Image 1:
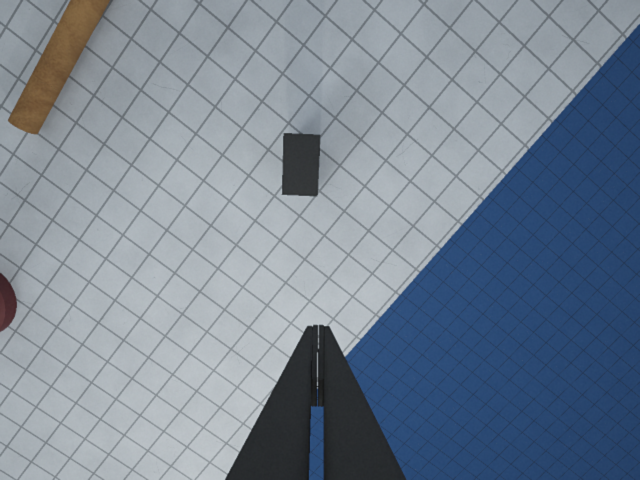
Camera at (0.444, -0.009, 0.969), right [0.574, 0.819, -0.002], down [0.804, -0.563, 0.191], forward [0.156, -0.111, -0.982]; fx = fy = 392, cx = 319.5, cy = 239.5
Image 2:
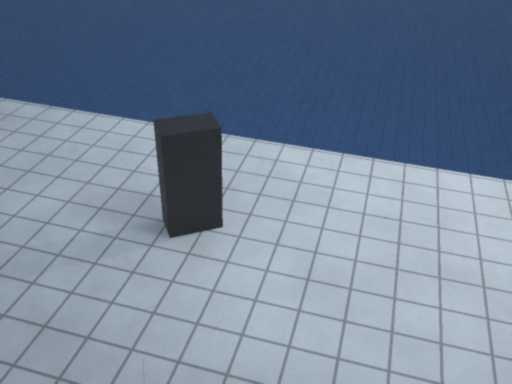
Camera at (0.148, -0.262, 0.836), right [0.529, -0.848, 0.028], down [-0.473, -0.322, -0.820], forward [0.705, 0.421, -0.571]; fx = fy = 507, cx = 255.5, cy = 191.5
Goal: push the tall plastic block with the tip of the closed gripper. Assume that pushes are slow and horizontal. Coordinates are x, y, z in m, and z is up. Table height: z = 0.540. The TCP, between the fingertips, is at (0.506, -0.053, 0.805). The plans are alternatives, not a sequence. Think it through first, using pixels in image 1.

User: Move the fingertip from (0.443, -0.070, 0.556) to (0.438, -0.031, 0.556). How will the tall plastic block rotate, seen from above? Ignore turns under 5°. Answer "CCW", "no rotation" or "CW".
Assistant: Center of mass: (303, 165)
Path: (272, 197) to (299, 171)
Looking along the push, its line passes 0.001 m right of the center of mass.
The fingertip meets that side 46° from head-on, so it slides along it, and the force ends up right of the center of mass.
That turns it counterclockwise.
Answer: CCW

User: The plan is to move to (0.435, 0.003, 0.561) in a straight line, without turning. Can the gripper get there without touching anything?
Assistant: Path of the gripper's tip: (318, 337) to (324, 149)
Height above the table: 0.265 m to 0.021 m
After 0.171 m, a finger hits the tall plastic block at (317, 191).
Answer: No
